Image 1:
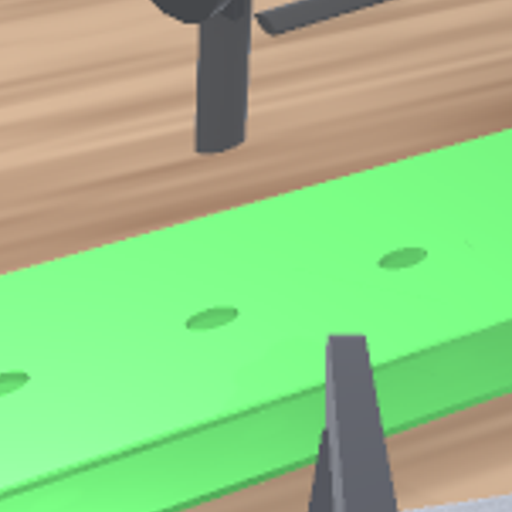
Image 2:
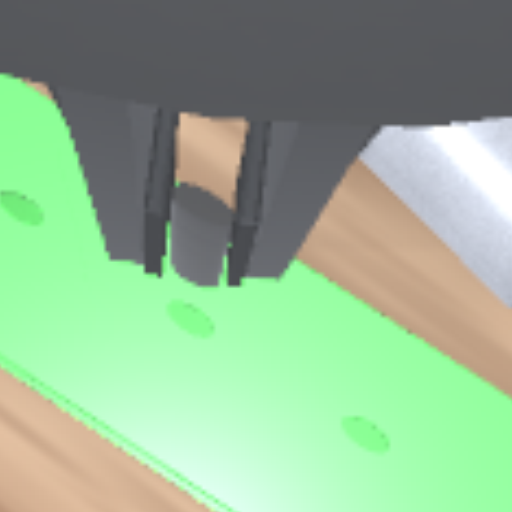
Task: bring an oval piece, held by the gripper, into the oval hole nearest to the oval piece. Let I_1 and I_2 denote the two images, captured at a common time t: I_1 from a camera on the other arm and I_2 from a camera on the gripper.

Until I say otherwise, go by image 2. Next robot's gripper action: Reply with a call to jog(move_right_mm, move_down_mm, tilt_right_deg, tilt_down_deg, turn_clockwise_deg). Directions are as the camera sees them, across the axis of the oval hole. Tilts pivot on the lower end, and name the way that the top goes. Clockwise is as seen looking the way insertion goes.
jog(0.3, 0.0, 0, 0, 3)

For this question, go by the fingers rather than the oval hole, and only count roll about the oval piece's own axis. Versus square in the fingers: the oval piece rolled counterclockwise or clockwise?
Clockwise
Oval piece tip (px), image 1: (220, 144)
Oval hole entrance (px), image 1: (212, 318)
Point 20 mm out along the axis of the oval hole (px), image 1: (216, 205)
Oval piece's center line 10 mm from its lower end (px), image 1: (223, 80)
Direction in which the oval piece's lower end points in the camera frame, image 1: [-0.04, 0.84, 0.54]
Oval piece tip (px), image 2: (194, 271)
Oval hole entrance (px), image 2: (190, 319)
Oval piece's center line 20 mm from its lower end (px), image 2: (199, 229)
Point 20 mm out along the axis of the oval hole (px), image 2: (194, 289)
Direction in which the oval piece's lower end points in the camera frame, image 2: [-0.04, 0.23, 0.97]
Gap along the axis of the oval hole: 30 mm
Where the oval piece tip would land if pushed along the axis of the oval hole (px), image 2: (188, 319)
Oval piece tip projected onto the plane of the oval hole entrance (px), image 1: (213, 317)
